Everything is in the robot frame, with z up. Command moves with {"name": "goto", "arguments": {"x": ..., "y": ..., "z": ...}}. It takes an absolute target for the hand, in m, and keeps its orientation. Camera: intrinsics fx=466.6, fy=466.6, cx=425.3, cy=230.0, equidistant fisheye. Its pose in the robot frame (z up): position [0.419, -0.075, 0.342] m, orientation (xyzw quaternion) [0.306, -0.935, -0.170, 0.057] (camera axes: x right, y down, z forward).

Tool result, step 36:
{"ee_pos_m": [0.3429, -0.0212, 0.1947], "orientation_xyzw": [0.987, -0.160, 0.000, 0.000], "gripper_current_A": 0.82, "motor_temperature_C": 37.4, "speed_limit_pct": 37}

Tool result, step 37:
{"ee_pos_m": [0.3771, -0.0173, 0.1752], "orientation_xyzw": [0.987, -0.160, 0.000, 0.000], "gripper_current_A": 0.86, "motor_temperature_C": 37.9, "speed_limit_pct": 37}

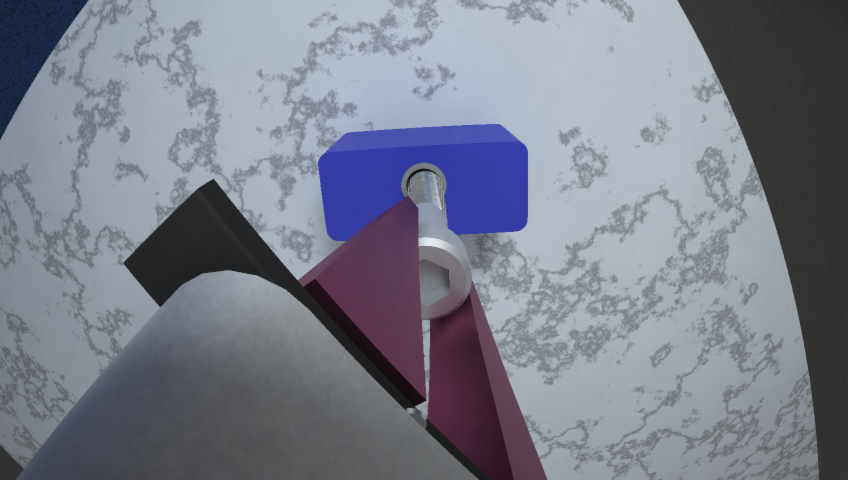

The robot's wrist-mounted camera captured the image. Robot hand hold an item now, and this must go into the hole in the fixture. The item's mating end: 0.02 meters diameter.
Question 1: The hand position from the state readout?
[0.3771, -0.0173, 0.1752]

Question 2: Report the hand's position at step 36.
[0.3429, -0.0212, 0.1947]

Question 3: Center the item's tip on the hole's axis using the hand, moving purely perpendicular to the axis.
{"name": "goto", "arguments": {"x": 0.3775, "y": -0.0163, "z": 0.1752}}
